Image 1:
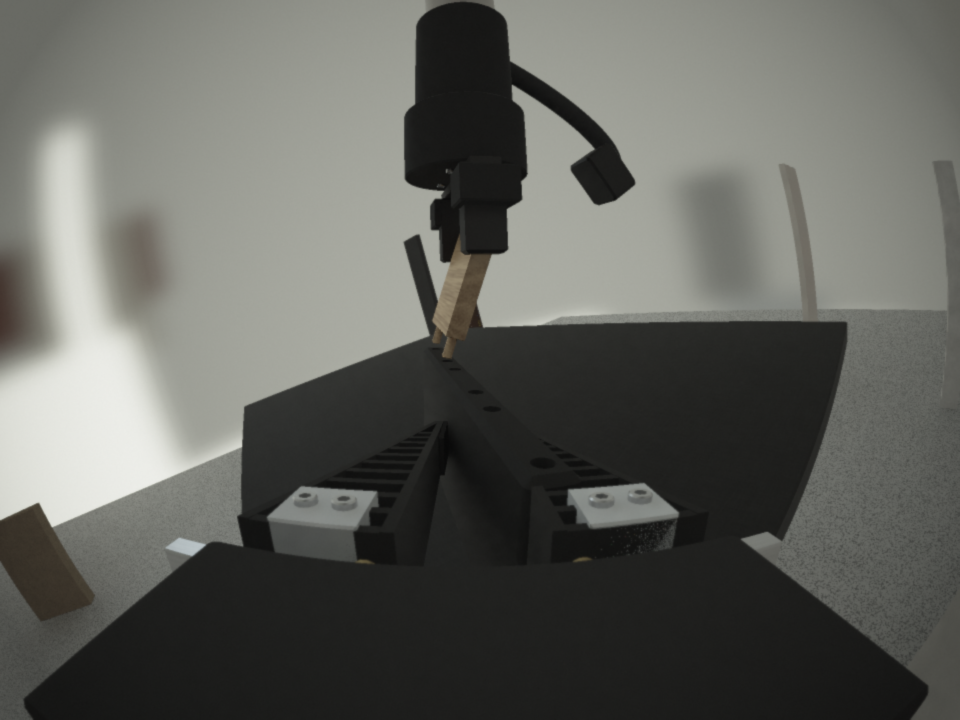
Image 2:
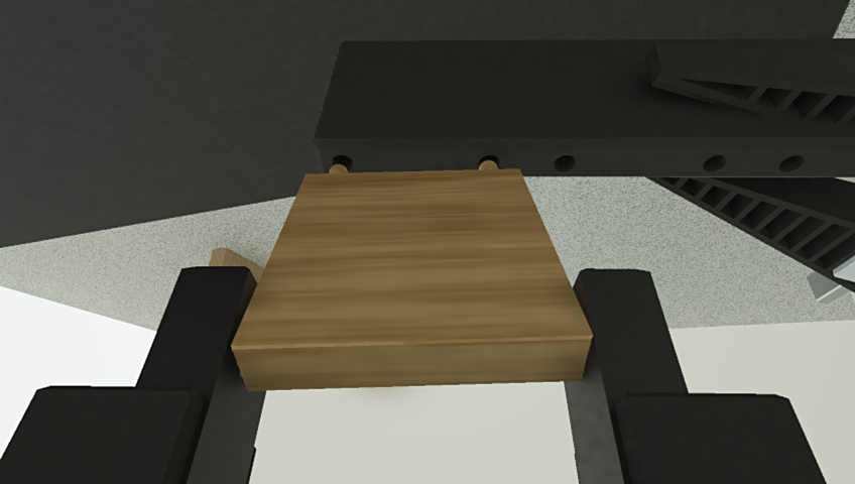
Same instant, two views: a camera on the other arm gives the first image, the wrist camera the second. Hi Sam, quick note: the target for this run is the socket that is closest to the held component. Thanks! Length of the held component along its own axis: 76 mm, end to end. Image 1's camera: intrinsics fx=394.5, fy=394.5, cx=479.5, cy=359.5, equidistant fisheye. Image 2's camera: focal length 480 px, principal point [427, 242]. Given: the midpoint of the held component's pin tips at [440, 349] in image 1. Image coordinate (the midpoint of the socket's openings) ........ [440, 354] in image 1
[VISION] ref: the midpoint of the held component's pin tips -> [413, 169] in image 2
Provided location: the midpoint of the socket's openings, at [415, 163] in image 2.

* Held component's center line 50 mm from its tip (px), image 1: [465, 270]
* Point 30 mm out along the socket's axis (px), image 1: [441, 304]
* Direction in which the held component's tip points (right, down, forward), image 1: [-0.30, 0.94, 0.15]
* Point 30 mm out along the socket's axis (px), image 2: [411, 238]
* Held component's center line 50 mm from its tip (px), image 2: [413, 270]
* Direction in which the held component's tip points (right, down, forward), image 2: [-0.02, -0.55, 0.84]
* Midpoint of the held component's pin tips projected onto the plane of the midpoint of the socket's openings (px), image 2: [413, 163]
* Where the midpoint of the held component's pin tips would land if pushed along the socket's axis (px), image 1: [440, 354]

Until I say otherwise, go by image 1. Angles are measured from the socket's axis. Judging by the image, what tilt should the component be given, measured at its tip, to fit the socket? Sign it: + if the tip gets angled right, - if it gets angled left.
16°

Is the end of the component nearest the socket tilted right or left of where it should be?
left

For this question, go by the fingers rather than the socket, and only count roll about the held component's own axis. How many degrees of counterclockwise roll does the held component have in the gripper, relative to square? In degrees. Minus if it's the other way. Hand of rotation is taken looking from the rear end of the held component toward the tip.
0
